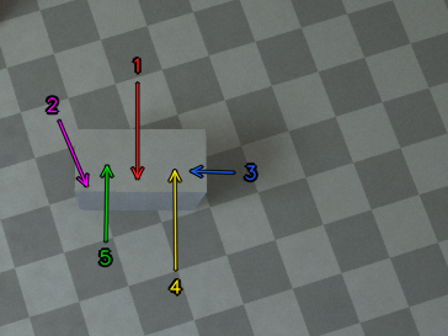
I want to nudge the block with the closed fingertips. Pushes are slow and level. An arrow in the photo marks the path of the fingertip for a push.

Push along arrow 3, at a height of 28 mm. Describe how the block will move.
It slides along with almost no turn.
